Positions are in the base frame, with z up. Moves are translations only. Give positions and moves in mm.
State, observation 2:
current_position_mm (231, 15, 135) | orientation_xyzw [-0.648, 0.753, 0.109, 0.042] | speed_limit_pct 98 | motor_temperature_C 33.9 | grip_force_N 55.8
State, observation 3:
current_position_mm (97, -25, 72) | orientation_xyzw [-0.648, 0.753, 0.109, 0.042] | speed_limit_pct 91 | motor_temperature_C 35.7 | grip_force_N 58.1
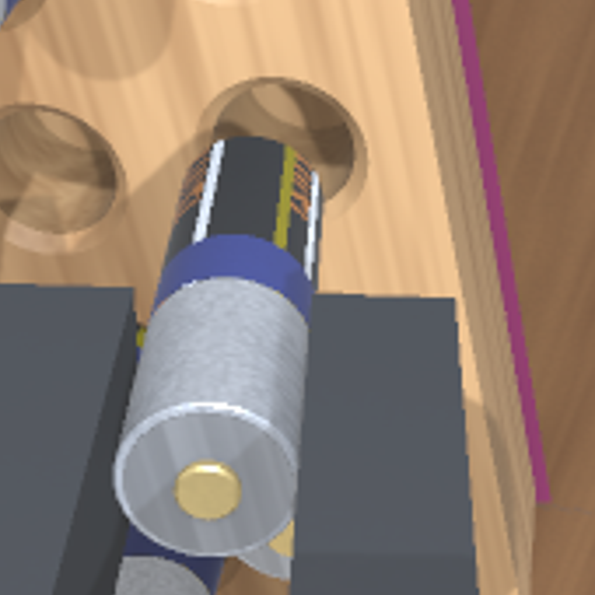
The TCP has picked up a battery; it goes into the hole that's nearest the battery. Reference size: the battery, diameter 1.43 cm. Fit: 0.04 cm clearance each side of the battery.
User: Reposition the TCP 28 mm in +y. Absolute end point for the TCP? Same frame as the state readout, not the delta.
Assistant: (97, 3, 72)
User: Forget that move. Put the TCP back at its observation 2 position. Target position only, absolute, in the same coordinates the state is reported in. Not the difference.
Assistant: (231, 15, 135)
